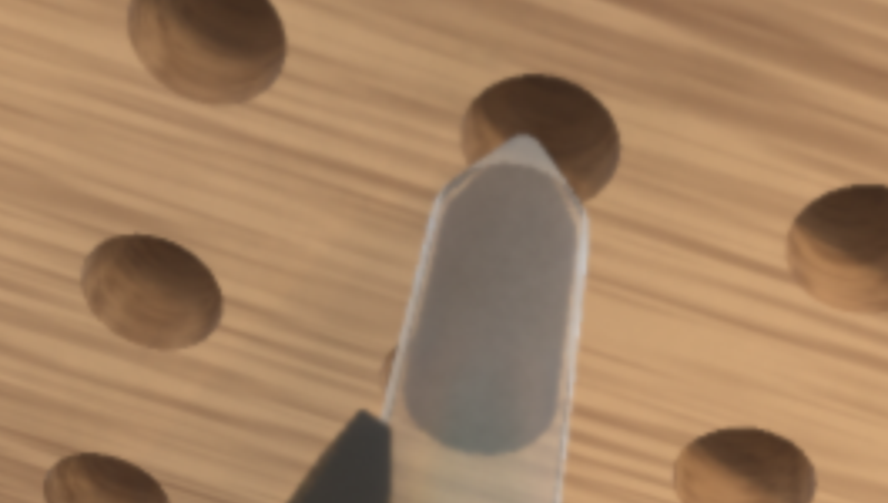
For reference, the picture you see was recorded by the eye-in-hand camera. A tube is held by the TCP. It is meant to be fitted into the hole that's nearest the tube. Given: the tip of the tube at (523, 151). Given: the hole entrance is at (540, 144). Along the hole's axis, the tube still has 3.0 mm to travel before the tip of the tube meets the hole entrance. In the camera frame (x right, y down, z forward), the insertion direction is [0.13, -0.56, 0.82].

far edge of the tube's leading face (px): (519, 166)
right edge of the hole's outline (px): (618, 163)
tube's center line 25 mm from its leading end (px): (499, 288)
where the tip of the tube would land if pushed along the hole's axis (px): (527, 136)
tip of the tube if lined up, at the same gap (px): (536, 158)
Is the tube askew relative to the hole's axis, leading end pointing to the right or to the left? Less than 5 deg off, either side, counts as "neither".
neither
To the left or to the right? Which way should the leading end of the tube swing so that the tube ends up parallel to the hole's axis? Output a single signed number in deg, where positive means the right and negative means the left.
2
